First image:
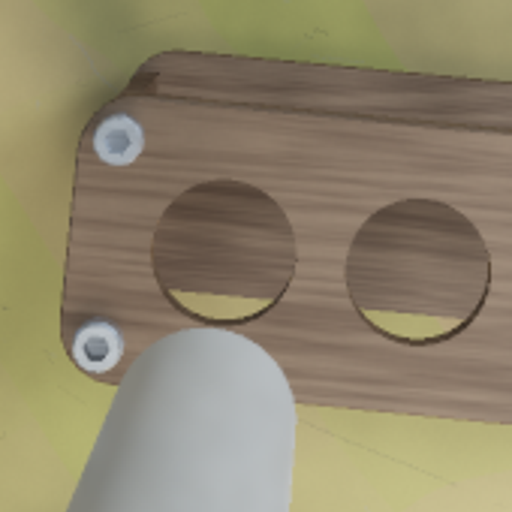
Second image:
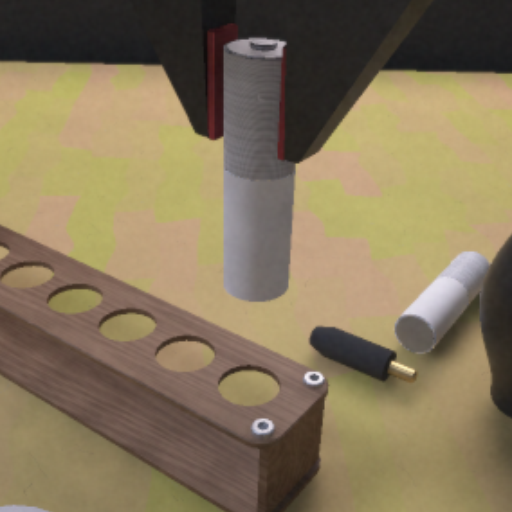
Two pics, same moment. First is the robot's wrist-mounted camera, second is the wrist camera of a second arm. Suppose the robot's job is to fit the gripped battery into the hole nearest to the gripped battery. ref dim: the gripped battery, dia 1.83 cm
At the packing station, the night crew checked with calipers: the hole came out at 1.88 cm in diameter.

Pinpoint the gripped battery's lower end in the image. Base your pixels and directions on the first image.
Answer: (204, 419)
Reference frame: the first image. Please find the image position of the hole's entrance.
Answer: (223, 253)
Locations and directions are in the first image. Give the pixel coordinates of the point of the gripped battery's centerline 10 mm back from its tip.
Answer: (190, 475)
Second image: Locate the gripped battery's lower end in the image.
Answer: (255, 284)
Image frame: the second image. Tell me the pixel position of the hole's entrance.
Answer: (249, 384)
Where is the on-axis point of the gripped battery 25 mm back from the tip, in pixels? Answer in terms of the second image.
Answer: (258, 204)
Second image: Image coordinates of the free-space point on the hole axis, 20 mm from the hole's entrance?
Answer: (250, 330)
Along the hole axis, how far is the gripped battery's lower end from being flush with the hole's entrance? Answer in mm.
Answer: 32.4 mm
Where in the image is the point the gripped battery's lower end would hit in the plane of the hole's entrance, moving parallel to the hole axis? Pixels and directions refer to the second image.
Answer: (253, 374)
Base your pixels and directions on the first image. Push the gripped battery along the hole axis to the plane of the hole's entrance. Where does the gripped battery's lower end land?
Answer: (235, 291)
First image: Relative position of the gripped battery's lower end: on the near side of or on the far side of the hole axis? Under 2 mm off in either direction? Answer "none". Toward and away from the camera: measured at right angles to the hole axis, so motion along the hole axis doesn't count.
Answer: far side
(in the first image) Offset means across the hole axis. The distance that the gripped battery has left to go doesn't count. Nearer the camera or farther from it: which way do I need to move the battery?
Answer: Nearer the camera.
